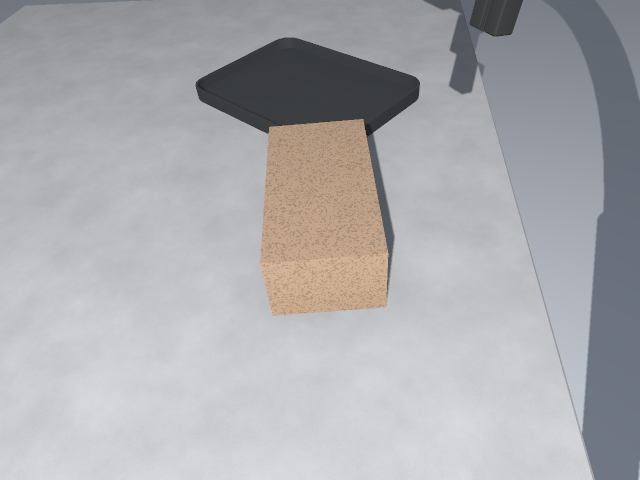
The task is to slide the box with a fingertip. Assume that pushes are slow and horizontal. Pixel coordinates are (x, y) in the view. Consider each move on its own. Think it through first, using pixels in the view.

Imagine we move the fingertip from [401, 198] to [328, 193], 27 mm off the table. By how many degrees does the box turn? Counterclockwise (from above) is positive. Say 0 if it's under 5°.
Center of mass: [322, 208]
Looking along the push, its line passes 28 mm right of the center of mass.
Pushing on the right turns it counterclockwise.
Answer: 25

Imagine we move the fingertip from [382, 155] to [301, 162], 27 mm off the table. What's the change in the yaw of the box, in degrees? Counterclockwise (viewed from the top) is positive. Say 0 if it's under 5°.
Center of mass: [322, 208]
Looking along the push, its line passes 79 mm right of the center of mass.
Pushing on the right turns it counterclockwise.
Answer: 31

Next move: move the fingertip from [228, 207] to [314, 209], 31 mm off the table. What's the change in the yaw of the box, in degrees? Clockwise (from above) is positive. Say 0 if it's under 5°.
Center of mass: [322, 208]
The line of the push goes through the center of mass.
That leaves almost no lever to turn it.
Answer: 0

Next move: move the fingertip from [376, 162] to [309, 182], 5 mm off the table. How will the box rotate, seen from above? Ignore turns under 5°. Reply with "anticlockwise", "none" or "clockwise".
Center of mass: [322, 208]
Looking along the push, its line passes 73 mm right of the center of mass.
Pushing on the right turns it counterclockwise.
Answer: anticlockwise

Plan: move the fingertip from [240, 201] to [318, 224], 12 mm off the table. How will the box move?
Center of mass: [322, 208]
Looking along the push, its line passes 2 mm right of the center of mass.
That leaves almost no lever to turn it.
Answer: It slides along with almost no turn.
